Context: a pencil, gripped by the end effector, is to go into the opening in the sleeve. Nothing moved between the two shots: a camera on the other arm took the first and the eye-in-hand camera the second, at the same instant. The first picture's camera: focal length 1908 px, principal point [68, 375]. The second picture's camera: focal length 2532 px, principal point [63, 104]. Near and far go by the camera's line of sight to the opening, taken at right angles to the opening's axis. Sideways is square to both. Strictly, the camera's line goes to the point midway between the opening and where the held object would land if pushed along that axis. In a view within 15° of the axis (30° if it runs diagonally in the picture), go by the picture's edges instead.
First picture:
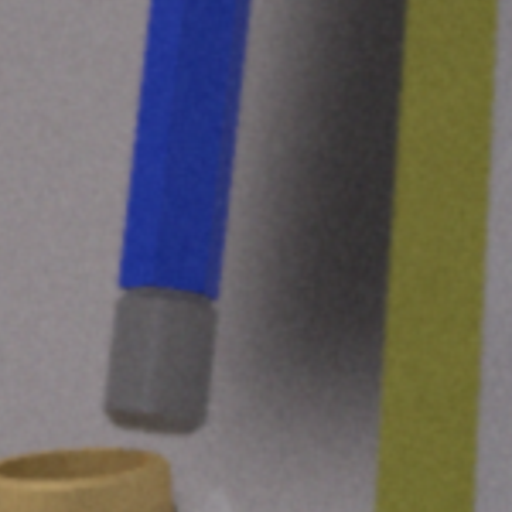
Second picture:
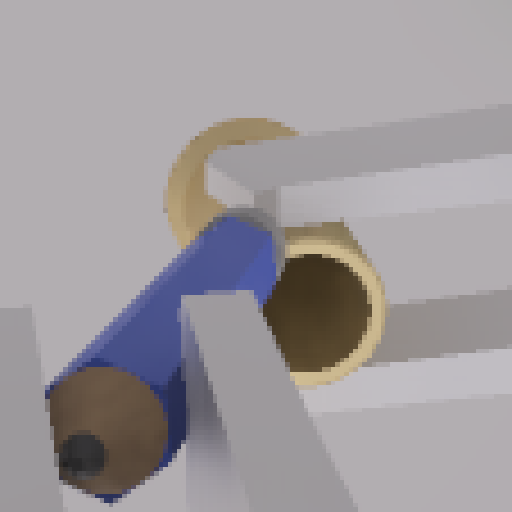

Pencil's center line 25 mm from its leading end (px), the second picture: [219, 281]
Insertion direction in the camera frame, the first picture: [0.07, 0.99, 0.13]
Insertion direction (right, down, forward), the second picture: [-0.07, -0.23, 0.97]

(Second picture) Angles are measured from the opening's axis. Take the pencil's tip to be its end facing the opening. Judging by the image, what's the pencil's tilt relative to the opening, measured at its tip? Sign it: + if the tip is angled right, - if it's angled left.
6.3°

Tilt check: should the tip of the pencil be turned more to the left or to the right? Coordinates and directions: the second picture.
left
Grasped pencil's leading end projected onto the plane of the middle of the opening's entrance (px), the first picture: [153, 443]
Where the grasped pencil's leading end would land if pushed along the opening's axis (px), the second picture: [242, 246]

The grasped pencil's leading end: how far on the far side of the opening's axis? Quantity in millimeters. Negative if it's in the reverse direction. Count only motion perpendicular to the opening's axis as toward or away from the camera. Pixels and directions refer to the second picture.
-8
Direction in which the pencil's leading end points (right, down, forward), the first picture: [-0.12, 0.99, -0.10]
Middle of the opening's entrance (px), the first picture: [70, 464]
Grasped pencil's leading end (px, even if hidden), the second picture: [244, 249]
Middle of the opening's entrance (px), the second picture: [309, 313]

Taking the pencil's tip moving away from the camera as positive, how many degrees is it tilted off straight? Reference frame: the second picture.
15.5°

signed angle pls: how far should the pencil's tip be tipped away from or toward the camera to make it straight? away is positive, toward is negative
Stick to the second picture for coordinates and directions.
-15.5°
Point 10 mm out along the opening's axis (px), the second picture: [328, 350]
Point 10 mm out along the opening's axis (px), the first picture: [61, 324]
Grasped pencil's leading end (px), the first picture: [153, 430]

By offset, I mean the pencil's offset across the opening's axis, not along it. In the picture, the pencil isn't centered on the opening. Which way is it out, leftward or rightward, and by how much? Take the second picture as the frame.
Leftward, 3 mm

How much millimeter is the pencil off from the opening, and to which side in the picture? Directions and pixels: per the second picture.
3 mm to the left
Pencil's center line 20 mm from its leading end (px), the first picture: [182, 167]
